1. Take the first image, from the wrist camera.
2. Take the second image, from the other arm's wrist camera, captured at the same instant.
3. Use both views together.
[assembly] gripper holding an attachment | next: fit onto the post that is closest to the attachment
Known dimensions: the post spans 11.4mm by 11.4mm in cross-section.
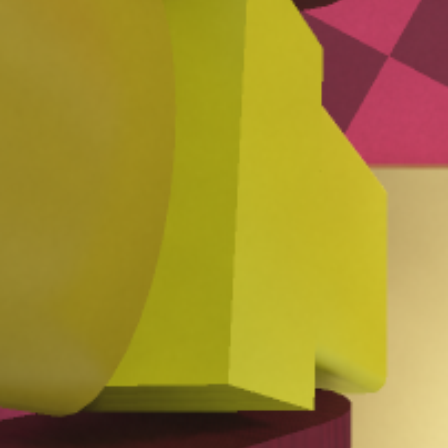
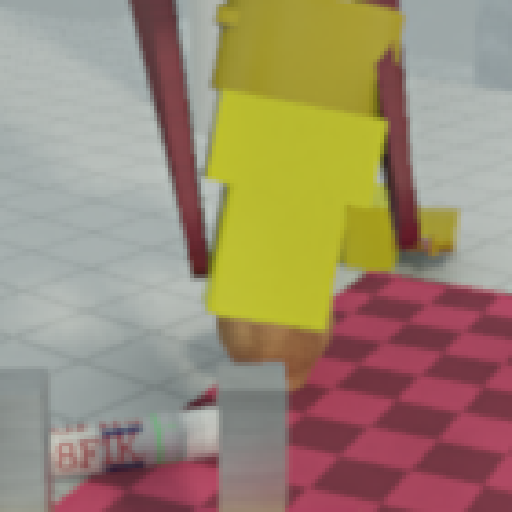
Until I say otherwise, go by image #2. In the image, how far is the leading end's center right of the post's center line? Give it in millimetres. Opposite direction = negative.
1.6
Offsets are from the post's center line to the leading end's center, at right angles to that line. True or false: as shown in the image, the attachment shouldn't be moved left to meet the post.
False
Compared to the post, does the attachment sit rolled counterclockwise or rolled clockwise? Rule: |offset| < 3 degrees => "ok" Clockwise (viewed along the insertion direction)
ok
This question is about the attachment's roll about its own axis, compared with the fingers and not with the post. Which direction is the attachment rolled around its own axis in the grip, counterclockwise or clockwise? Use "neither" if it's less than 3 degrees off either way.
Counterclockwise
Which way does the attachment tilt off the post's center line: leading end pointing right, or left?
Left
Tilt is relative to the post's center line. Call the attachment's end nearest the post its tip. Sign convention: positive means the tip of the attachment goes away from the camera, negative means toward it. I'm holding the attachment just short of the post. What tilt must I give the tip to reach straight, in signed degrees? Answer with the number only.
14
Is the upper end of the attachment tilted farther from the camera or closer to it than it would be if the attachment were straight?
farther
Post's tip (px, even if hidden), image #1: (297, 309)
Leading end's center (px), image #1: (285, 290)
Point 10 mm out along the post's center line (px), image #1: (286, 307)
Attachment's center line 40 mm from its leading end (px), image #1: (41, 133)
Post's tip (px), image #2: (252, 376)
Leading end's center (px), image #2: (261, 315)
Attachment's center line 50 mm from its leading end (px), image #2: (314, 20)
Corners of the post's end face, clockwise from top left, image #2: (218, 363), (283, 362), (287, 388), (218, 390)
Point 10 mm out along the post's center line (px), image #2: (252, 320)
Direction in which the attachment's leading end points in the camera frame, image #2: [-0.18, 0.98, 0.04]
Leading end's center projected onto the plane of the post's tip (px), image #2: (261, 375)
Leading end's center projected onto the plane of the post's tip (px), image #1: (297, 293)
